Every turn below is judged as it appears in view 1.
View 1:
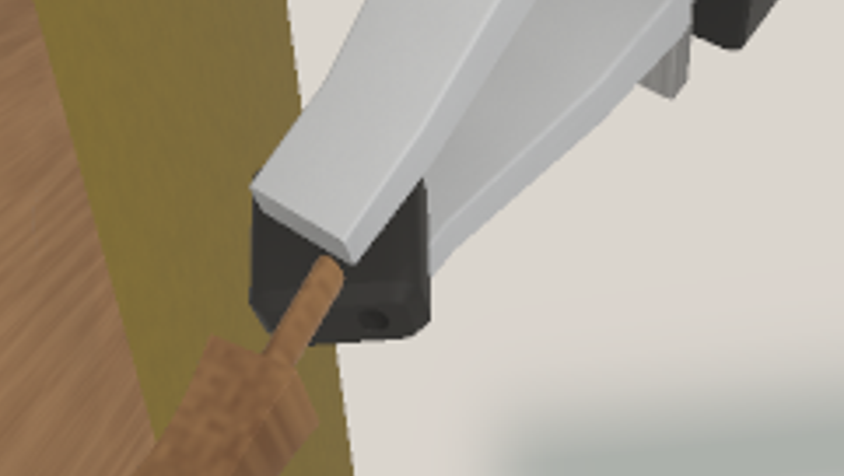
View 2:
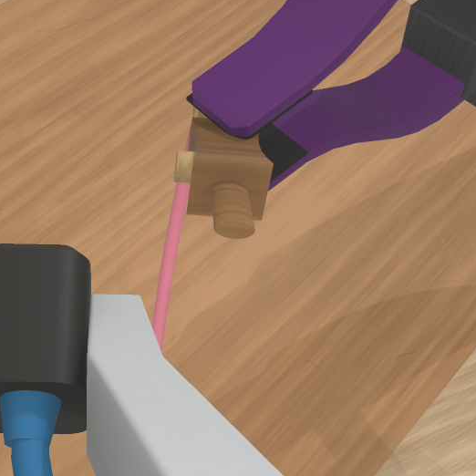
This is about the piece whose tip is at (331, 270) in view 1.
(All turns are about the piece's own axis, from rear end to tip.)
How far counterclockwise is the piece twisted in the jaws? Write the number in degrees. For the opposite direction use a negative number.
+15
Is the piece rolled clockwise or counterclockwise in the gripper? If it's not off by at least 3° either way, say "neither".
counterclockwise
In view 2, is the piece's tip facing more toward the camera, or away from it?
toward
